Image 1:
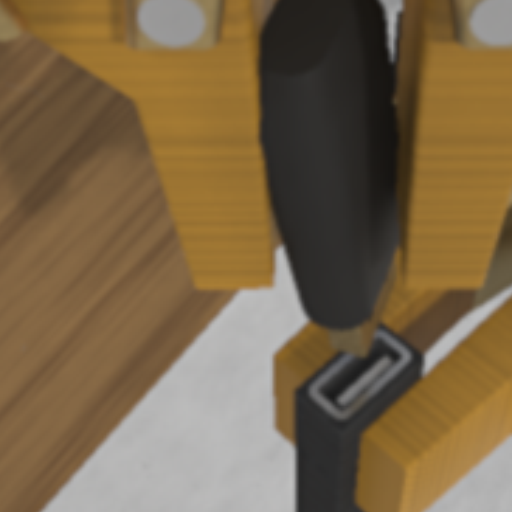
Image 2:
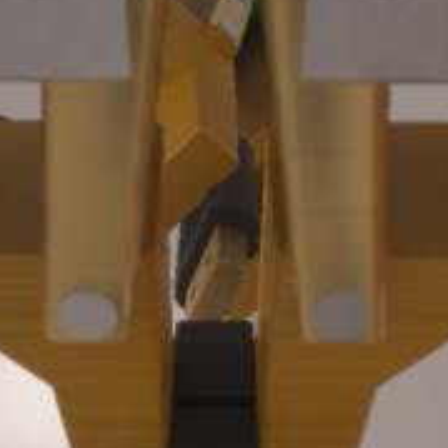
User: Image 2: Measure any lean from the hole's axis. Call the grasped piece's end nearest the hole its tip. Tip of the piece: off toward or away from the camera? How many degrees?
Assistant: Toward, 11°
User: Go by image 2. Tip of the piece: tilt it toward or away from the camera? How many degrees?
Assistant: Away, 11°
